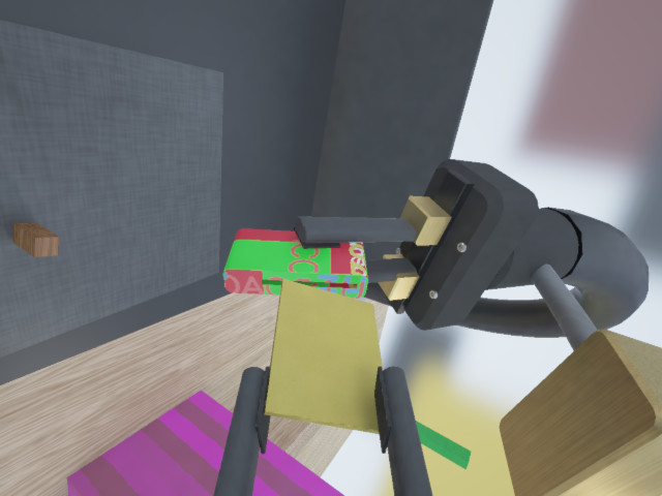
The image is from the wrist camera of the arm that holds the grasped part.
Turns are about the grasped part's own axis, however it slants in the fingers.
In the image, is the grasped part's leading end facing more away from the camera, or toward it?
Away
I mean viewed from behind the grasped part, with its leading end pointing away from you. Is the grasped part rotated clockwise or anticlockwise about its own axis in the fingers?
Clockwise
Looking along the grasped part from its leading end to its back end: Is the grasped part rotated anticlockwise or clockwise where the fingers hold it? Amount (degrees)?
Anticlockwise, 22 deg
